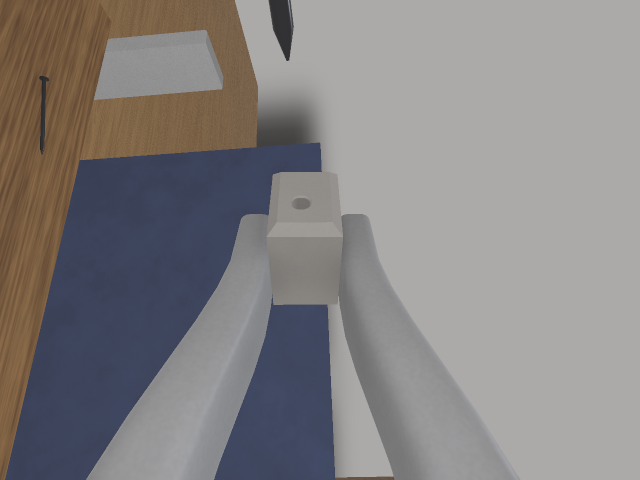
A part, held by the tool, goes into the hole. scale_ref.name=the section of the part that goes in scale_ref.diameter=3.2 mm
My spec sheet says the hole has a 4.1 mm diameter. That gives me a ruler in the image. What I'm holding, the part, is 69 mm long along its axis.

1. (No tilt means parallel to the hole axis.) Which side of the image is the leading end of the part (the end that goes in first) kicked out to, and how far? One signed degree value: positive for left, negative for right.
-6°

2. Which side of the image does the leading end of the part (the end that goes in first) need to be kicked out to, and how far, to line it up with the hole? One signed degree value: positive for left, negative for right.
6°

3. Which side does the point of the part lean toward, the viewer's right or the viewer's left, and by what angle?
The viewer's right, 6°

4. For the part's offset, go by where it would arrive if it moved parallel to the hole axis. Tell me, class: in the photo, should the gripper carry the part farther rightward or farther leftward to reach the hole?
It should carry it farther rightward.
